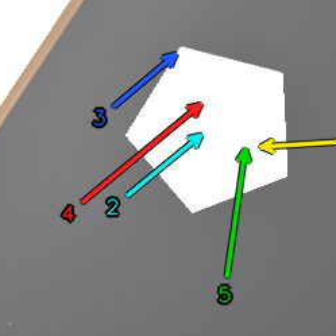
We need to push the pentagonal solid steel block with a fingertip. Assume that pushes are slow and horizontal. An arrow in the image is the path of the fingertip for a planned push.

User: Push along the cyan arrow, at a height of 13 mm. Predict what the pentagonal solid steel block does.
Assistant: It slides along with almost no turn.
